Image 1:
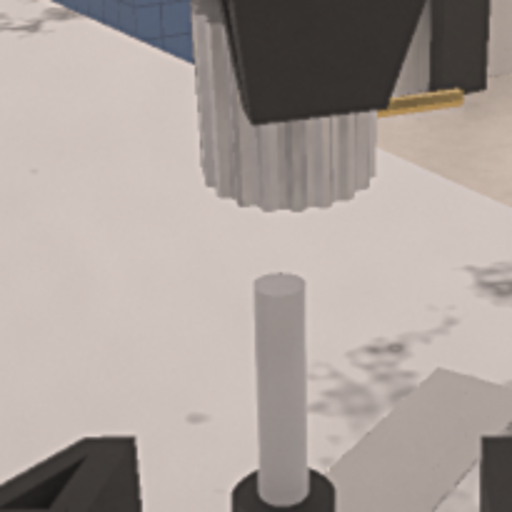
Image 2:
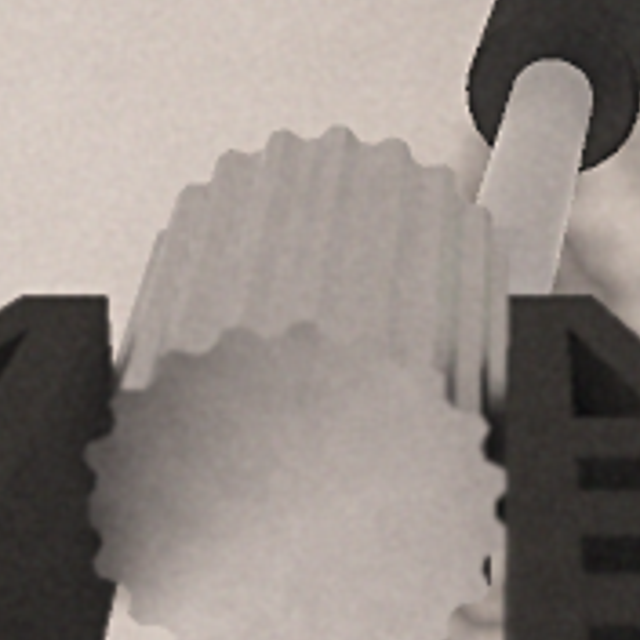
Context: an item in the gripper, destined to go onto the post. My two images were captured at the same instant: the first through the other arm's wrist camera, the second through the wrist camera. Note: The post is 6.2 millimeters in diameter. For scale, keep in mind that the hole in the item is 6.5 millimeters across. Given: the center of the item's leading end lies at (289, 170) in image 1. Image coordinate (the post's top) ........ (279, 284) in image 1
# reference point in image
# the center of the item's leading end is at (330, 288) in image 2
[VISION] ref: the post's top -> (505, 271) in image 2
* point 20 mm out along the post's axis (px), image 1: (276, 120)
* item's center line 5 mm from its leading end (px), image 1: (288, 132)
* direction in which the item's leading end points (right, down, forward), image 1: [-0.03, 0.86, 0.51]
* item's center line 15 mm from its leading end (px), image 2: (306, 436)
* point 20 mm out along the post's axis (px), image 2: (460, 440)
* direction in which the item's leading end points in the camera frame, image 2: [0.00, -0.35, 0.94]
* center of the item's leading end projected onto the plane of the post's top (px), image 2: (364, 210)
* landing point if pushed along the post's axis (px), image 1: (291, 250)

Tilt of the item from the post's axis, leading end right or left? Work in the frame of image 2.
left

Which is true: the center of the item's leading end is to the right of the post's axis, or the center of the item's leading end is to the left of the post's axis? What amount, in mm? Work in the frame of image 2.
10 mm left

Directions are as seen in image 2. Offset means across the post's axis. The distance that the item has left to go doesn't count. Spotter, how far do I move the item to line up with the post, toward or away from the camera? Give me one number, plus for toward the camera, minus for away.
-1 mm

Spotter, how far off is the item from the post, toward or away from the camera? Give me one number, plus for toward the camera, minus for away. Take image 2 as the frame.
+1 mm

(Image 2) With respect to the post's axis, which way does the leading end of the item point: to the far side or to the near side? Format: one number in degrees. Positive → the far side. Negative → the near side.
0

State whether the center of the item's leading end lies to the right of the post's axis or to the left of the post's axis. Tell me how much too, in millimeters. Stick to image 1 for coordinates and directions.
1 mm right

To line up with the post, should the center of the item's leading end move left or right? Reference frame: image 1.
left
